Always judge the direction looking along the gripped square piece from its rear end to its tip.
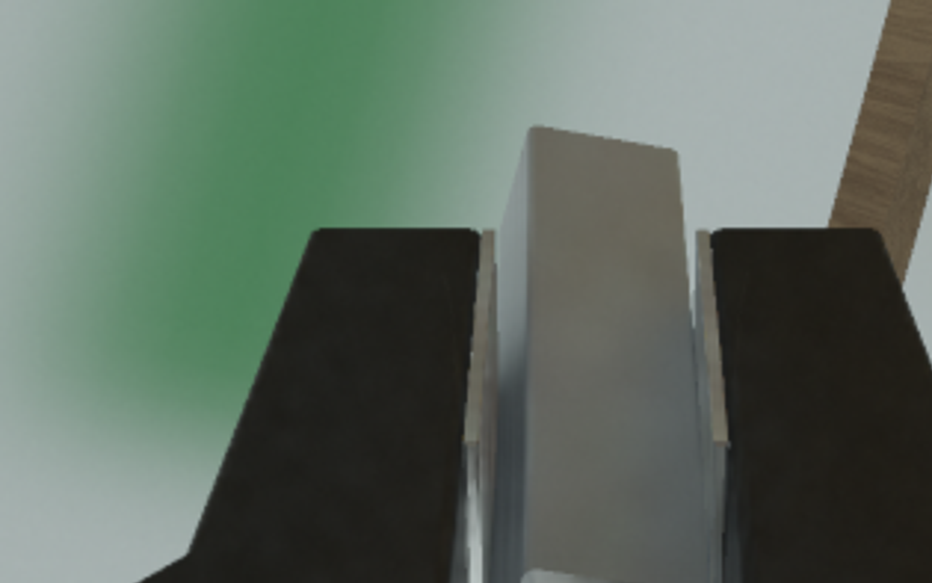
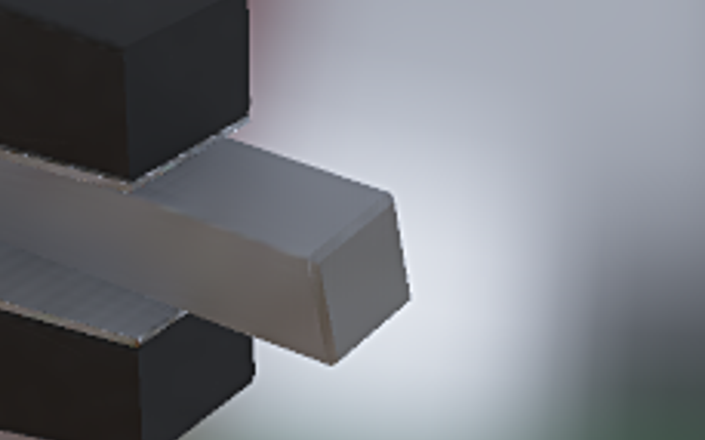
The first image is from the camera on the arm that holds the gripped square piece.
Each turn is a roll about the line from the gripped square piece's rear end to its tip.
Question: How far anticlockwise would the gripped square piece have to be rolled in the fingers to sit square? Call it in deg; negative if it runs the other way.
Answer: +13.4
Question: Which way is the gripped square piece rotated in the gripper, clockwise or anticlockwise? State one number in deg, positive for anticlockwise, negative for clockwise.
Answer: -13.4
